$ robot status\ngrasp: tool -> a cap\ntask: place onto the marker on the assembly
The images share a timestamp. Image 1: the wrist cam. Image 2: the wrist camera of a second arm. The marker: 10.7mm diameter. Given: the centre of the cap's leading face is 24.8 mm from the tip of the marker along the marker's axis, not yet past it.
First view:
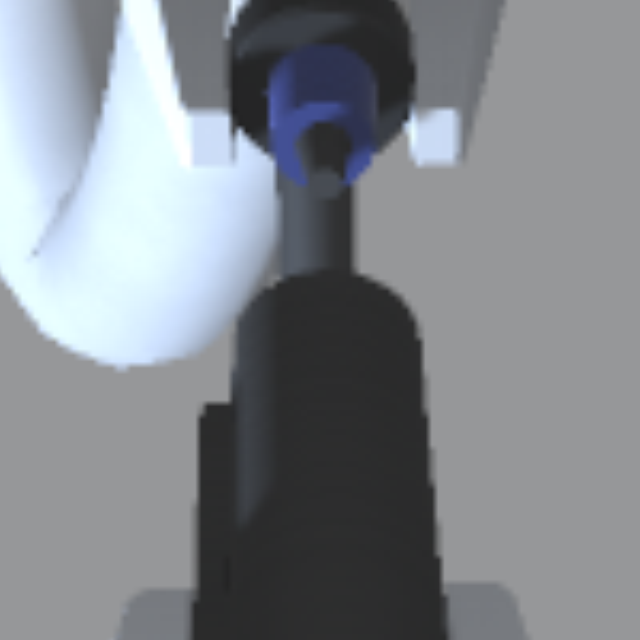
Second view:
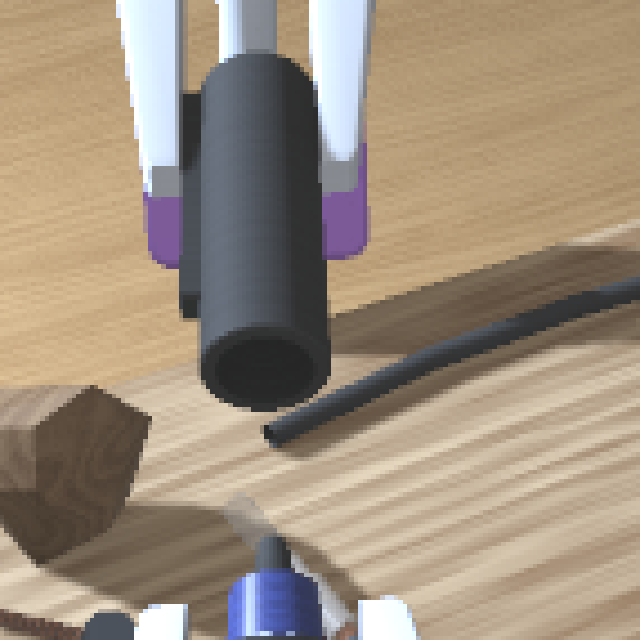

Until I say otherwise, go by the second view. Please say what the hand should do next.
It's lined up and straight, so push it straight on.
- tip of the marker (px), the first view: (325, 184)
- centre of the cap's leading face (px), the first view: (326, 345)
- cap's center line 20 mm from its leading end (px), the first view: (332, 500)
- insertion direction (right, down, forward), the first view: [-0.04, -0.63, 0.78]
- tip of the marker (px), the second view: (273, 543)
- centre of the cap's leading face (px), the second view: (265, 371)
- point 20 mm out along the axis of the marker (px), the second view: (268, 401)
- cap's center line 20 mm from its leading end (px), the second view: (261, 249)
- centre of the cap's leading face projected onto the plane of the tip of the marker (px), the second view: (270, 543)
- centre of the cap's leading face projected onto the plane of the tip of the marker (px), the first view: (321, 184)
